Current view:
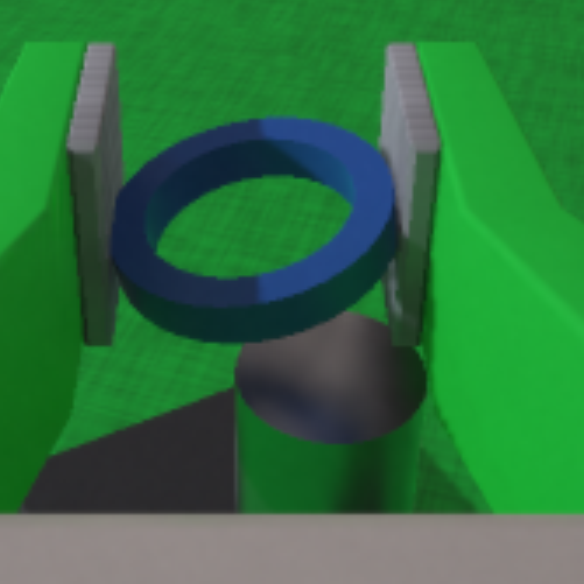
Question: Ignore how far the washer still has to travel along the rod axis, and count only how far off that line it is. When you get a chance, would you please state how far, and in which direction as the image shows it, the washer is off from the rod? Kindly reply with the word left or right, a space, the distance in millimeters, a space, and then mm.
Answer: left 6.6 mm
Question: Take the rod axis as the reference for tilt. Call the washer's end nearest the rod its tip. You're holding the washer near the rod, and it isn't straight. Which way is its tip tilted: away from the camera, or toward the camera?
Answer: away
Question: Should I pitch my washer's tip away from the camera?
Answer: No.
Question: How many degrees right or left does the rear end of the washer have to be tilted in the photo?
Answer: 10.4° right.
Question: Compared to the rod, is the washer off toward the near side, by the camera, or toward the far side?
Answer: Toward the far side, 2.7 mm.
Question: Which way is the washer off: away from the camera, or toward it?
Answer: away
